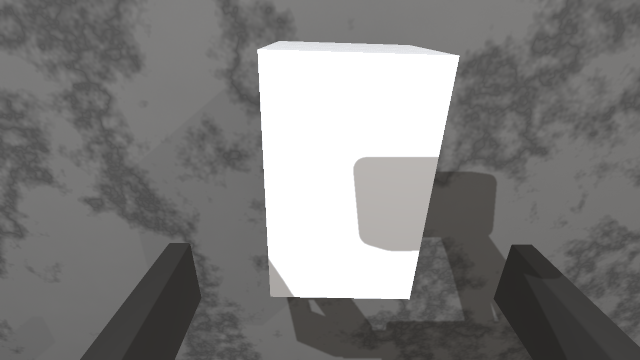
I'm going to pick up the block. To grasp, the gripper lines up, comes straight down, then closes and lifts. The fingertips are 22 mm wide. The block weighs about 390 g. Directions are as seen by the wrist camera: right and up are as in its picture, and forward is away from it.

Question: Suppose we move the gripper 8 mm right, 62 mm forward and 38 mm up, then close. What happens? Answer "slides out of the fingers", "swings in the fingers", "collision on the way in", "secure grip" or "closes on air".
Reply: secure grip

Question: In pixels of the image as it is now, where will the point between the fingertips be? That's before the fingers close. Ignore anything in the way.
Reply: [354, 161]

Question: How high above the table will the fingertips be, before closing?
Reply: 24 mm
